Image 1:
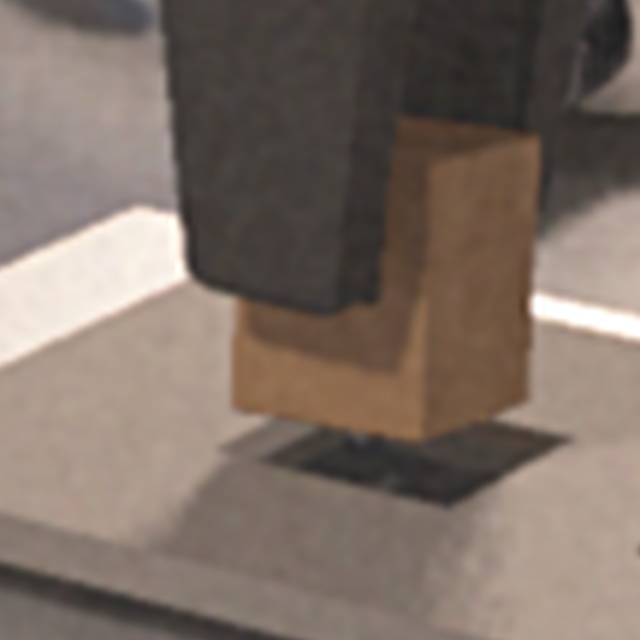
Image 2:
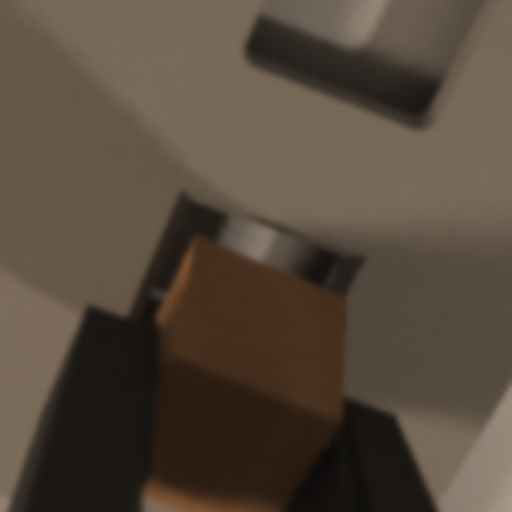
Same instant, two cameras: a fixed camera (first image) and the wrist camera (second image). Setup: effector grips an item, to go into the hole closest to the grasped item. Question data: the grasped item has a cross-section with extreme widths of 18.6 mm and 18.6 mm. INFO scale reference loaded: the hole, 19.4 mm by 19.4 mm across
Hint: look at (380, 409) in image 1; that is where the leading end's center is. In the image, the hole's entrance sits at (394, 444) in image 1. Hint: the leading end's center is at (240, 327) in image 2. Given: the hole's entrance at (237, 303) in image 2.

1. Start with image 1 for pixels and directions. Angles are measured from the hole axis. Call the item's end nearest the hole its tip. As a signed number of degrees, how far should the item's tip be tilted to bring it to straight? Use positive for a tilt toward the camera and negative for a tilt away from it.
-6°
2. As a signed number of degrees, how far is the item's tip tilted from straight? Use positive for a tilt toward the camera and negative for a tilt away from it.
+6°
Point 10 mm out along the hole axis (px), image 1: (401, 334)
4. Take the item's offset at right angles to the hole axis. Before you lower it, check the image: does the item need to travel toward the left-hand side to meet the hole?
No
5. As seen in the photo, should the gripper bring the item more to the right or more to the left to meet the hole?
It should bring it more to the right.
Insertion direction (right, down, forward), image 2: [-0.03, -0.59, 0.81]
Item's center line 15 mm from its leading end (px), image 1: (385, 238)
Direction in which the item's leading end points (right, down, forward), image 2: [0.07, -0.62, 0.78]
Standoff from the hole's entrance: 3 mm
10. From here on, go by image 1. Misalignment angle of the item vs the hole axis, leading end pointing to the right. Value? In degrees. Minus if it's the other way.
2
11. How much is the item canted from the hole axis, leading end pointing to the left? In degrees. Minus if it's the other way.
-2
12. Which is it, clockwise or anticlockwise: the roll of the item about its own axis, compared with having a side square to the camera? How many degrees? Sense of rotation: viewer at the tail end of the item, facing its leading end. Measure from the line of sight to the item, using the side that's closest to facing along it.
Clockwise, 30 degrees
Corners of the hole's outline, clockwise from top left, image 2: (190, 206), (346, 263), (280, 392), (131, 343)
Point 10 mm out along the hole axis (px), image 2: (238, 348)
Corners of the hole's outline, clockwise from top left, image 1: (239, 449), (350, 392), (549, 439), (440, 499)
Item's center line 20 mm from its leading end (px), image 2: (223, 431)
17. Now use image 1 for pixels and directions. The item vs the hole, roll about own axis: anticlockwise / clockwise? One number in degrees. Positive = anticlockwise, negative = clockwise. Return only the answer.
-1
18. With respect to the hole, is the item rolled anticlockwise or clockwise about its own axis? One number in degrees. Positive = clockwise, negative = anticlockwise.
1
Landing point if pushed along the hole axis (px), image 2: (239, 313)
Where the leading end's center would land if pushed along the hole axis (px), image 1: (378, 443)
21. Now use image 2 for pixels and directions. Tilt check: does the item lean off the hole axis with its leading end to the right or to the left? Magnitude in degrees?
Right, 6 degrees
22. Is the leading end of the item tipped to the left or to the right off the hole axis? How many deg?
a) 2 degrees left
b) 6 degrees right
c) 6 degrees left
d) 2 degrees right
b
